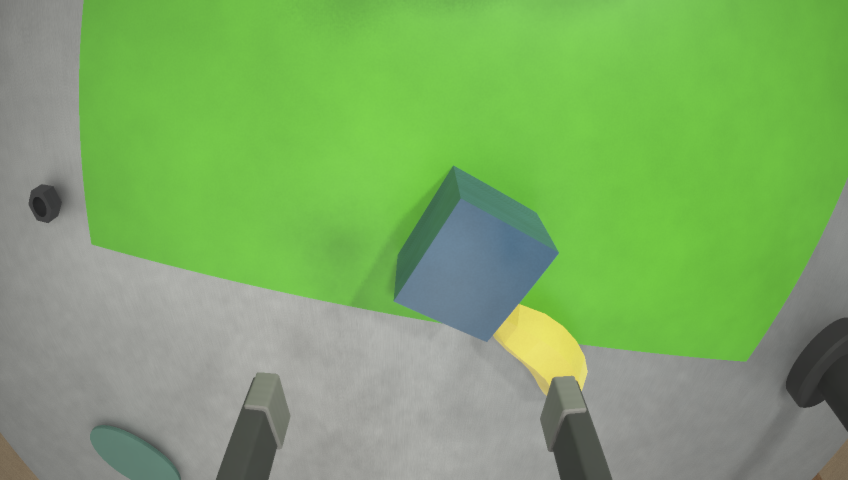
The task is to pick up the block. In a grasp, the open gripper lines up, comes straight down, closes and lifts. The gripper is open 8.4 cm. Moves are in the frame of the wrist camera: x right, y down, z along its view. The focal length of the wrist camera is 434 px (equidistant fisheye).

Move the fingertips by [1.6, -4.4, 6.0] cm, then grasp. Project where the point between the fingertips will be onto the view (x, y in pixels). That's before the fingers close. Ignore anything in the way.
[454, 254]

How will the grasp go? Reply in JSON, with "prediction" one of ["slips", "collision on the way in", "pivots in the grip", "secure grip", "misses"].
{"prediction": "secure grip"}
